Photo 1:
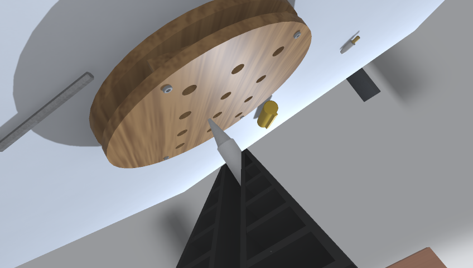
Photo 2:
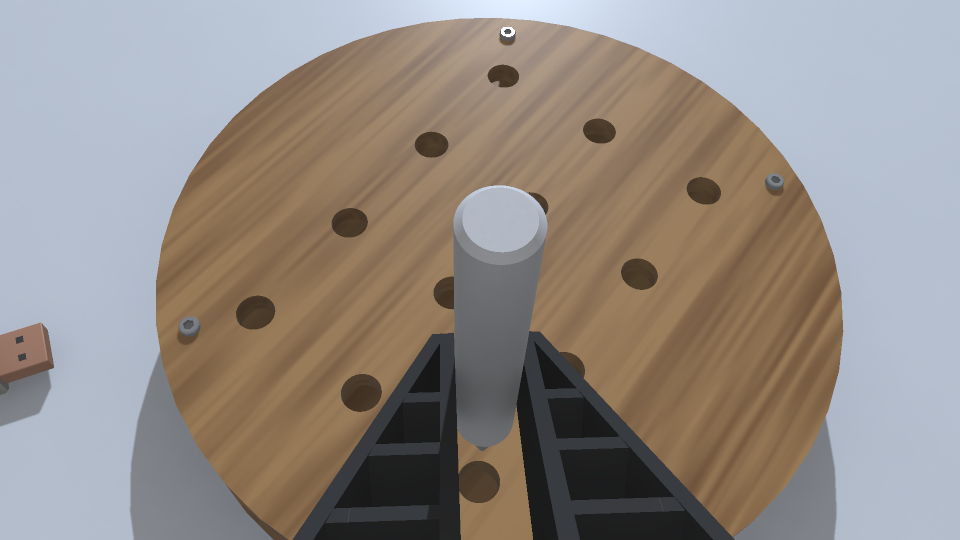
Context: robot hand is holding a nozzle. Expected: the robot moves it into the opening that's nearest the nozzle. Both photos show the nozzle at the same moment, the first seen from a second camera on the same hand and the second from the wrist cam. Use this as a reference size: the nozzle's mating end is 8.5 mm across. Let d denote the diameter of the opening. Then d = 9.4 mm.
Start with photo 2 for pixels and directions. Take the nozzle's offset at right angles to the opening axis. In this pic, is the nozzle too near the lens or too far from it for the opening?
Too far
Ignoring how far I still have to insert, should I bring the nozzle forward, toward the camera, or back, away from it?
I should bring it forward.
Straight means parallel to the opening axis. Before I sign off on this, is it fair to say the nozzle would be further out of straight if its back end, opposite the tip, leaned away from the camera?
No
